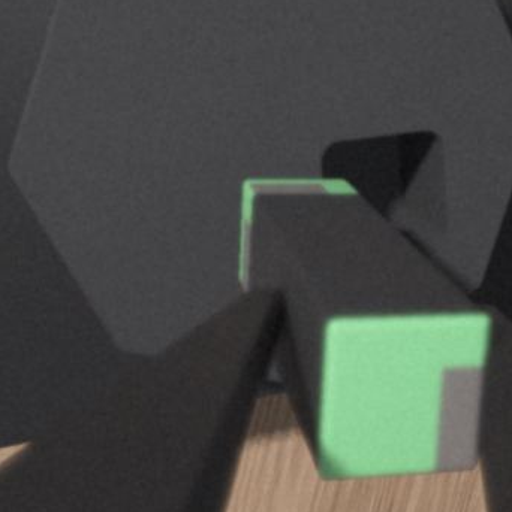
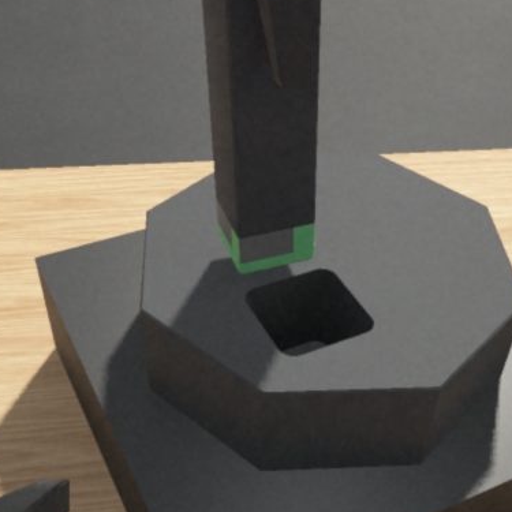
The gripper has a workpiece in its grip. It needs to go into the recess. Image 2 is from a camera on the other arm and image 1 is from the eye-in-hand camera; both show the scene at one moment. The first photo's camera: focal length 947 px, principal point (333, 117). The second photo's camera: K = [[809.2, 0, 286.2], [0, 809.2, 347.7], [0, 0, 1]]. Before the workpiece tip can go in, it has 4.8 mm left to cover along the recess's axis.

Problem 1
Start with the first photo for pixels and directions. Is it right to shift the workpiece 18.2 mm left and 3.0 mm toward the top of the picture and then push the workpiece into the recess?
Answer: No. That move goes the wrong way. Tilt the workpiece's tail end 3° right, pivoting on its tip. Roll it 7° counterclockwise, as seen from its tail end. Move the workpiece 18.2 mm right and 3.0 mm toward the top of the picture. Then push it straight in.
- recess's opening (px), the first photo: (386, 198)
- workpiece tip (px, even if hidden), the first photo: (292, 229)
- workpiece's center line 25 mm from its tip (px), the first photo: (325, 278)
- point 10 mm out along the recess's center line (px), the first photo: (406, 211)
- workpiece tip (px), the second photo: (265, 246)
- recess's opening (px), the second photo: (308, 310)
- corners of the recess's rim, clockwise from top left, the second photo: (239, 292), (328, 265), (380, 328), (285, 360)
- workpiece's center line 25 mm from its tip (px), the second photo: (263, 148)
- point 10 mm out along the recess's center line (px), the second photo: (311, 275)
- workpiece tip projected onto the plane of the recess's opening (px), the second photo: (264, 262)
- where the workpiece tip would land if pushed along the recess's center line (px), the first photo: (286, 222)

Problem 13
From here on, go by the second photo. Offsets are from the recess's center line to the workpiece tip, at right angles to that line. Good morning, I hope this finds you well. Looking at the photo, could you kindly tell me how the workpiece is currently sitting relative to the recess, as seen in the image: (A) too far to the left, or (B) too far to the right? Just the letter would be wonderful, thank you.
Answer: A

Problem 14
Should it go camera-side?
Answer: Yes.
